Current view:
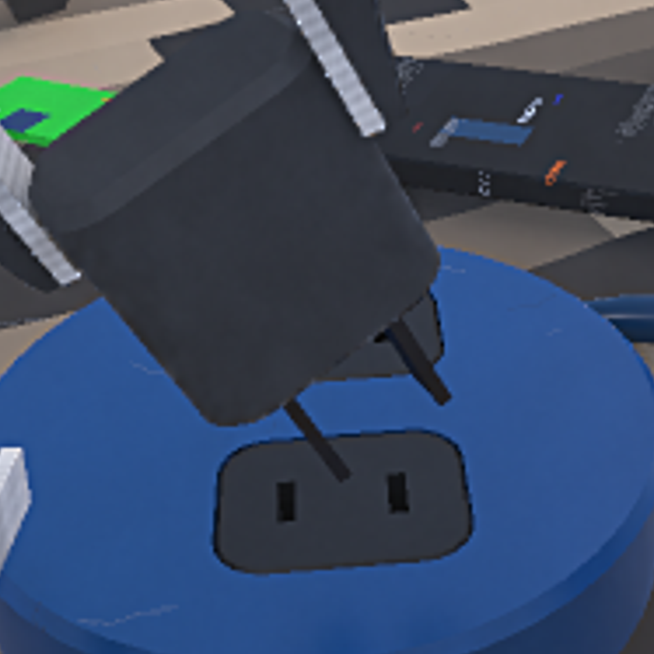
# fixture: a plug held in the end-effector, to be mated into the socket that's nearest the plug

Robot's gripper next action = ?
Tilt the plug's upper end 23.9 degrees to the right and 5.4 degrees further from the camera, pivoting on its bottom. Twist it 22.1 degrees clockwise, as seen from its upper end. Move the plug 5.3 mm to the left and 7.2 mm further from the camera. Then push it straight in.

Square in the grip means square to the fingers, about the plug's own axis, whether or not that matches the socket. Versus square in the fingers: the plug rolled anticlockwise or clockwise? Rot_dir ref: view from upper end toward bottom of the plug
anticlockwise

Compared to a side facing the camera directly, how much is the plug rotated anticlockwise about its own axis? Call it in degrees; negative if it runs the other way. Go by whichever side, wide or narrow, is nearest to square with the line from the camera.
3.4
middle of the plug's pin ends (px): [385, 427]
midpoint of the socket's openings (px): [341, 497]
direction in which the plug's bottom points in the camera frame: [0.43, 0.65, 0.63]

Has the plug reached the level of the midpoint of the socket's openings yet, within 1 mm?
no
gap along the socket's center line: 15.1 mm
